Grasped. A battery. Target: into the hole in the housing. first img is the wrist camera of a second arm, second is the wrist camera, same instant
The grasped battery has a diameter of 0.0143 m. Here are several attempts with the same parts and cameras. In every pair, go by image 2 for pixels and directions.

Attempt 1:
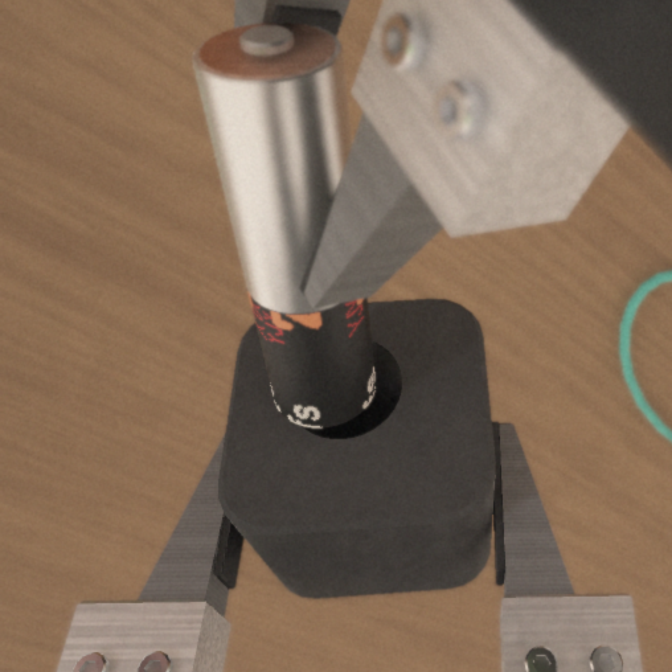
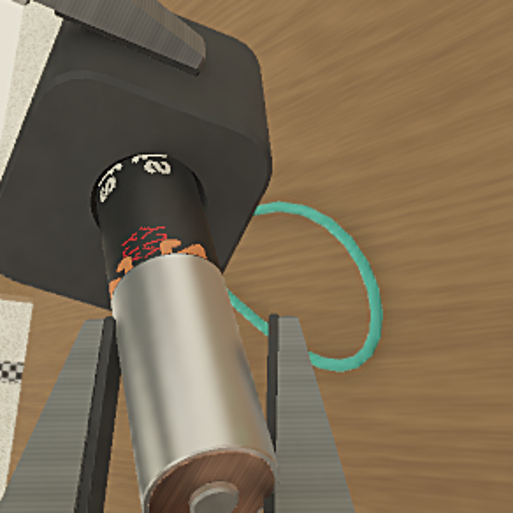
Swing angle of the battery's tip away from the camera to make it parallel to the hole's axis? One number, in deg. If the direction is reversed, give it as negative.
6

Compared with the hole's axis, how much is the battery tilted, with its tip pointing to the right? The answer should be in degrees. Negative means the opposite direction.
-11
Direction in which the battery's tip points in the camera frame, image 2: [-0.27, -0.53, 0.80]

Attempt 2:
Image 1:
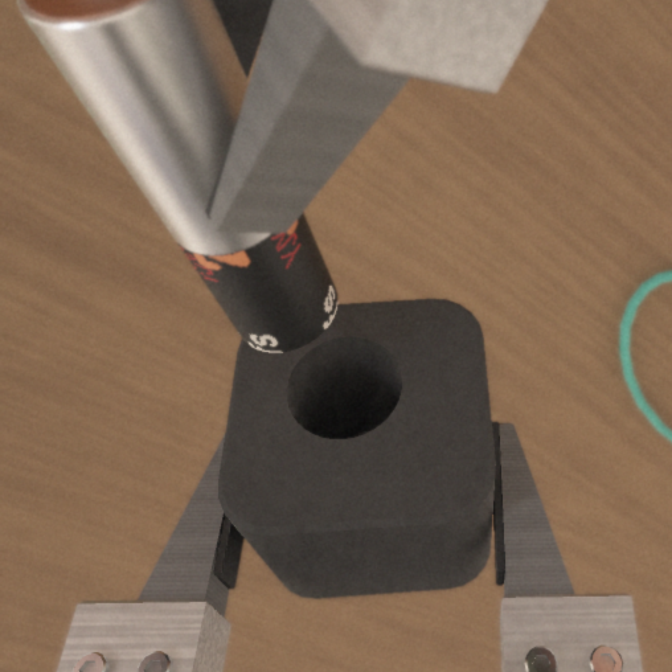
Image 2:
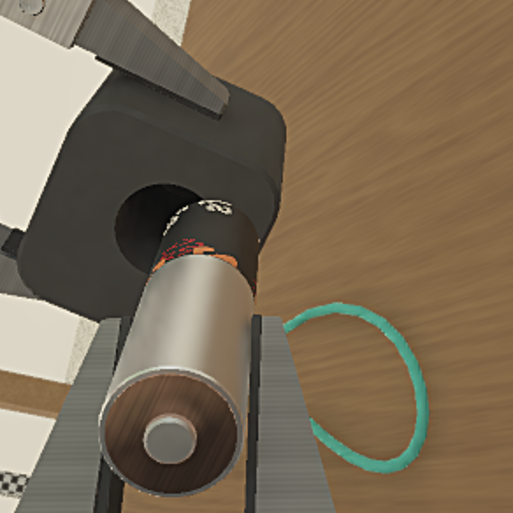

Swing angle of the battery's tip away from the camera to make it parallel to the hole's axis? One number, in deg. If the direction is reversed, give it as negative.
-5

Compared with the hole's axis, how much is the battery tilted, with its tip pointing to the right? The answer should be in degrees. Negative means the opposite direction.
0
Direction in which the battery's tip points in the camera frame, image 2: [-0.02, -0.22, 0.97]

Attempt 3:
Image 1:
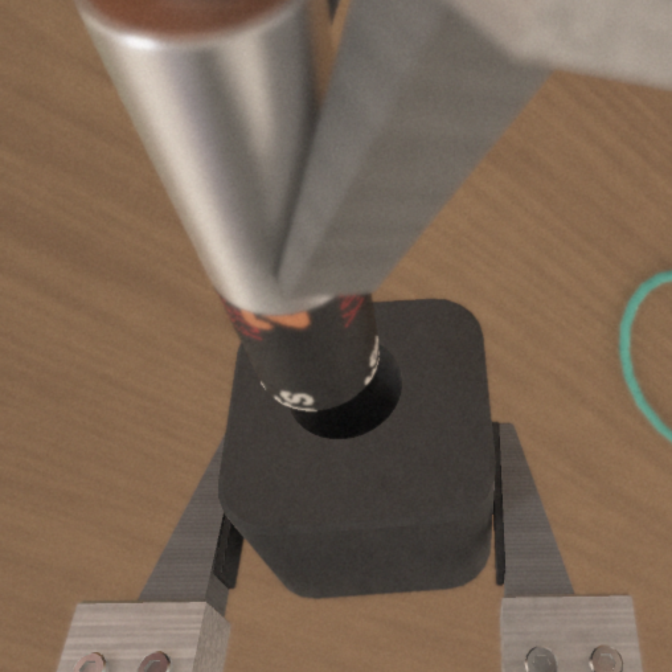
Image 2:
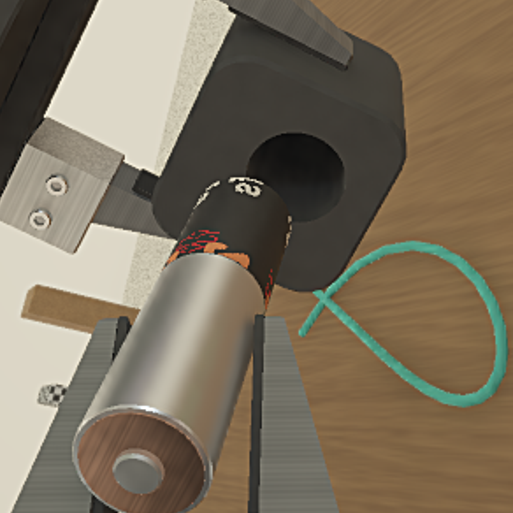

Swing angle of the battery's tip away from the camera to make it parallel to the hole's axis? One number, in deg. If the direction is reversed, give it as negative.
1

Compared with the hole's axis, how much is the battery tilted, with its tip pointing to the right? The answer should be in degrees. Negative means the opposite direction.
4
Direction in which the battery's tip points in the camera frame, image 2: [0.14, -0.37, 0.92]

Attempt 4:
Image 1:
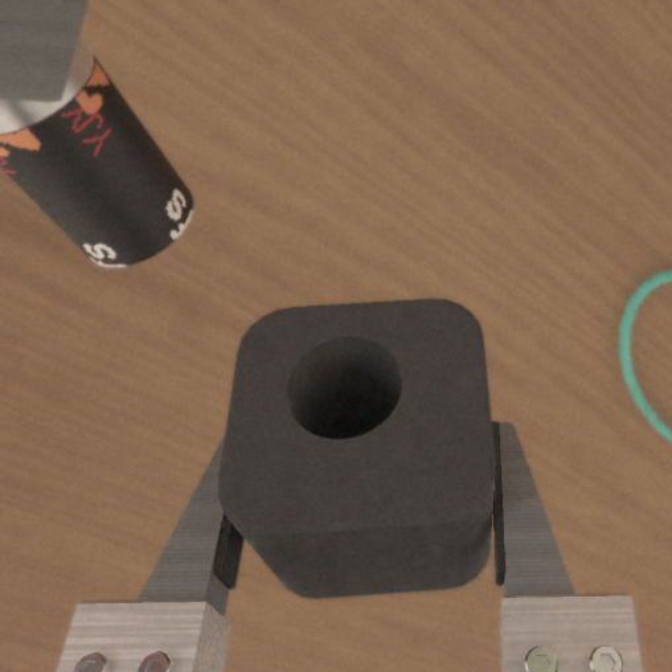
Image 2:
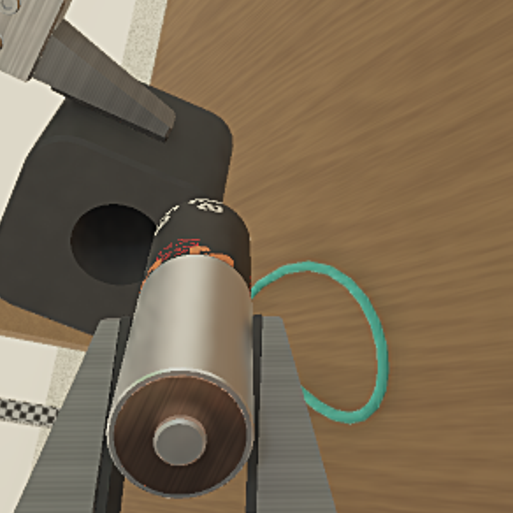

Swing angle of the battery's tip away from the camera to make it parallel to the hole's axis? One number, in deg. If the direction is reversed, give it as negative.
-10

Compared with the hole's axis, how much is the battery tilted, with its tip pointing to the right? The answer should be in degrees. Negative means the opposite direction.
-1
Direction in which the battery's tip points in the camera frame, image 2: [-0.07, -0.23, 0.97]

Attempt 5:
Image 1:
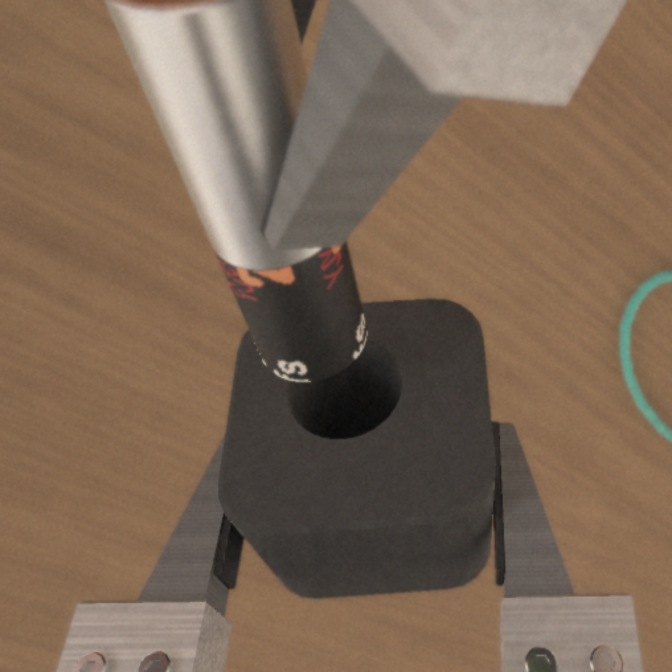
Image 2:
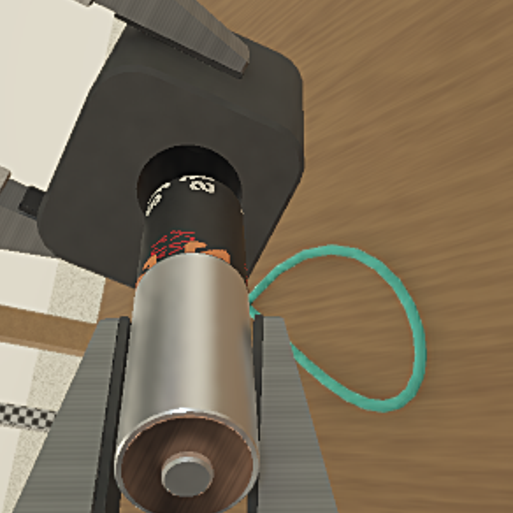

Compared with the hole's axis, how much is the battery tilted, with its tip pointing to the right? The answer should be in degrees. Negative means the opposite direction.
-5
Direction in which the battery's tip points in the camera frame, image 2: [-0.10, -0.38, 0.92]

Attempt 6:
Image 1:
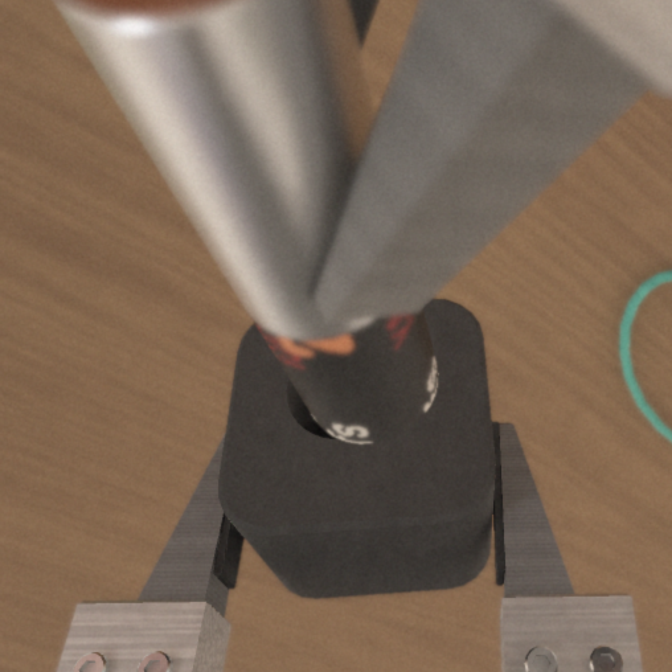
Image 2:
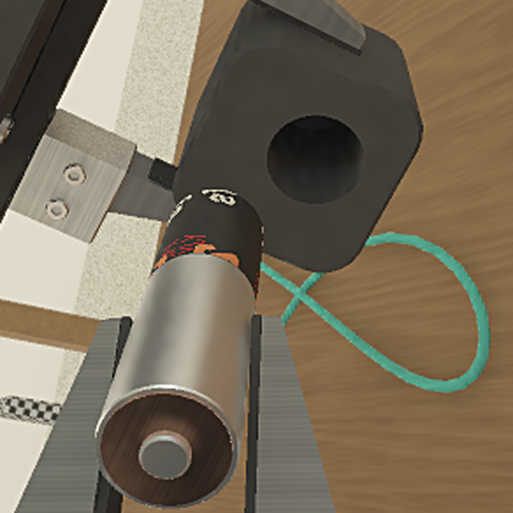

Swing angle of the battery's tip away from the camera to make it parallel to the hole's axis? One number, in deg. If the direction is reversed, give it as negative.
-5
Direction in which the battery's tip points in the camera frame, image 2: [0.00, -0.29, 0.96]
